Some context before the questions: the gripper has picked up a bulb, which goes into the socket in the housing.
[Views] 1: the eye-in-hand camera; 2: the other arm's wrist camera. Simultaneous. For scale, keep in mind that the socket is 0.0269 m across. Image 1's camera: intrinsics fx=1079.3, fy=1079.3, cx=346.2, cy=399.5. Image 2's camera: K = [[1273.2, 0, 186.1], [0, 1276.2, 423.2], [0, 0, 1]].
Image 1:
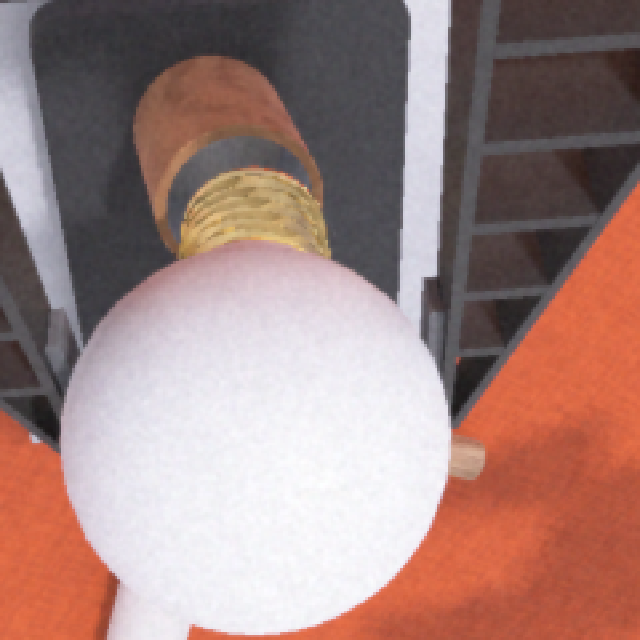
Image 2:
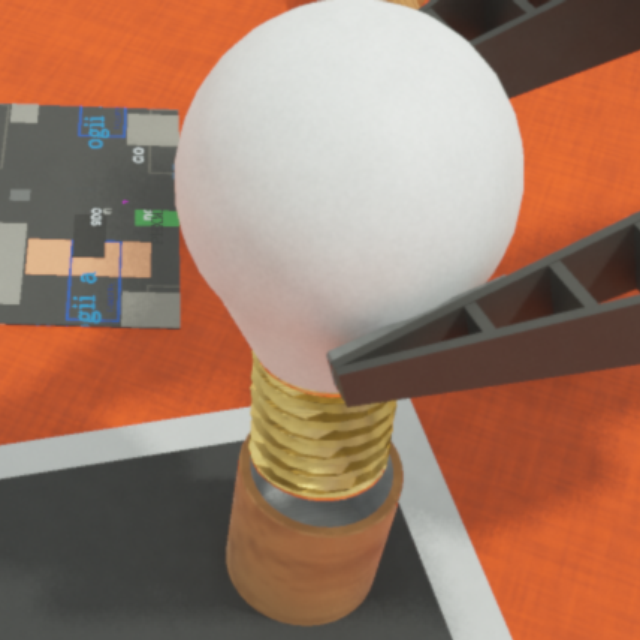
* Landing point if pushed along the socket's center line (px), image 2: [314, 472]
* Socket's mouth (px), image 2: [321, 466]

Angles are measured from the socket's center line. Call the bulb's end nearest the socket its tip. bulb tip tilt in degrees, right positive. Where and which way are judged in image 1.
10

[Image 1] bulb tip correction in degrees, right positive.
-10
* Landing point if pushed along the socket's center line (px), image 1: [247, 214]

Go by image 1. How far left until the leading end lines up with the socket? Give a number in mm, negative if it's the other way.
0.6
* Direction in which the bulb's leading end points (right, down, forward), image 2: [0.00, 0.74, 0.67]
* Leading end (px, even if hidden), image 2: [318, 454]
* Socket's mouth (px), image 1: [240, 205]
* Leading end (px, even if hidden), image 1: [253, 229]
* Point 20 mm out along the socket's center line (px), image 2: [337, 399]

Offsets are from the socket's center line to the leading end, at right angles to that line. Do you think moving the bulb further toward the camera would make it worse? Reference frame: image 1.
No

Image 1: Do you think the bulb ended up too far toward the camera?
No
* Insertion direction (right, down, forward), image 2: [-0.05, 0.61, 0.79]
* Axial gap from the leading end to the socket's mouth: 5.9 mm
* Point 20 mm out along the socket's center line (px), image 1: [263, 261]
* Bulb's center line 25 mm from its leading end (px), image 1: [255, 307]

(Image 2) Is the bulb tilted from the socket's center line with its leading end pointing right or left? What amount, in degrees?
5° right

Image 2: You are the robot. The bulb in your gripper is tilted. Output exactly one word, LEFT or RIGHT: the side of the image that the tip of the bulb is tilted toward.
RIGHT
